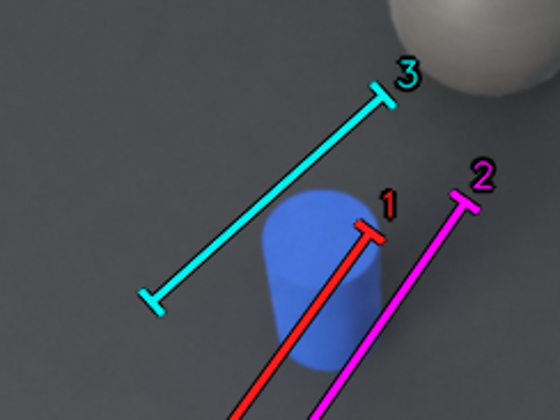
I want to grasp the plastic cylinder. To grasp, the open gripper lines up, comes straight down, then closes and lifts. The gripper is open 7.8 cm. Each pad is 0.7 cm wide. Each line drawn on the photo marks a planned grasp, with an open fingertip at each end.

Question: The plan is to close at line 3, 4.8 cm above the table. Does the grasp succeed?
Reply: No.
